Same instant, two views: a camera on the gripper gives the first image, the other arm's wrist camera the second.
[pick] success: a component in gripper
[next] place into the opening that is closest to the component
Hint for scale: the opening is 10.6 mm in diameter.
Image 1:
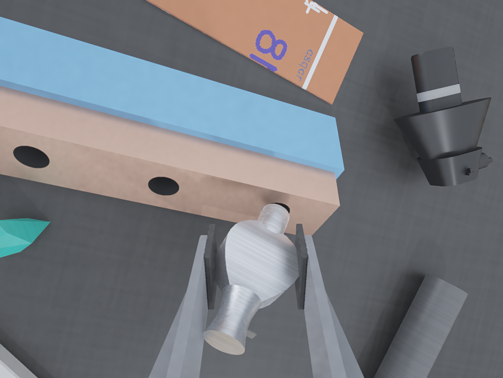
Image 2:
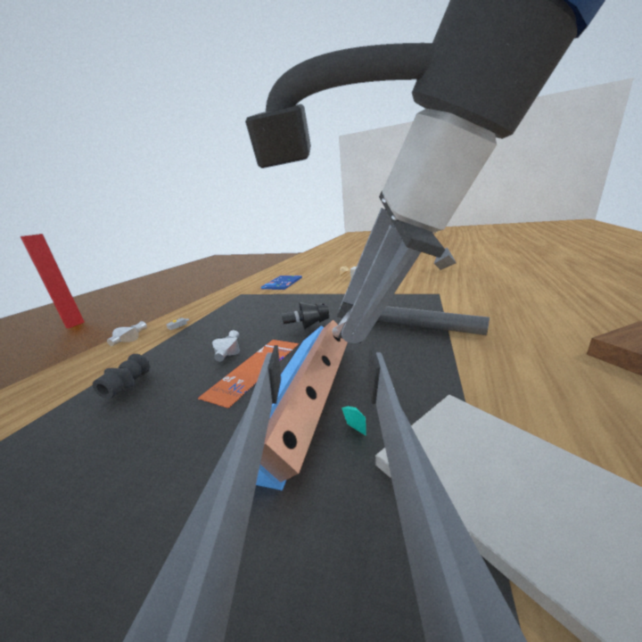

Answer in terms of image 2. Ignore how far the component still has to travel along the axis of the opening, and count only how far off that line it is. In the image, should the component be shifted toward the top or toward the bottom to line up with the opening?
Toward the bottom
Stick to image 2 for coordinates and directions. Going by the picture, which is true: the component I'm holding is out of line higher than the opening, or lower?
higher
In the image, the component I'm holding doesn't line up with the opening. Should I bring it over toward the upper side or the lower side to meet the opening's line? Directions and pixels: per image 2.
lower
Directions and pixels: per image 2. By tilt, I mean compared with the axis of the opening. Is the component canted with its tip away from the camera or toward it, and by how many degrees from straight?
Tip away from the camera, 20°
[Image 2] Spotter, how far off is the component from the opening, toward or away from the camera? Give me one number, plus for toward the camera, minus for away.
+2.8 mm
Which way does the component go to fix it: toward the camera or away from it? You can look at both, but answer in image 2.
Away from the camera, 2.8 mm.
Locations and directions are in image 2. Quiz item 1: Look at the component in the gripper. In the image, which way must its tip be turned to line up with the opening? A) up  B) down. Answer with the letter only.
B
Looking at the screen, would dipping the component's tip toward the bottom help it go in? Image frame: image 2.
Yes
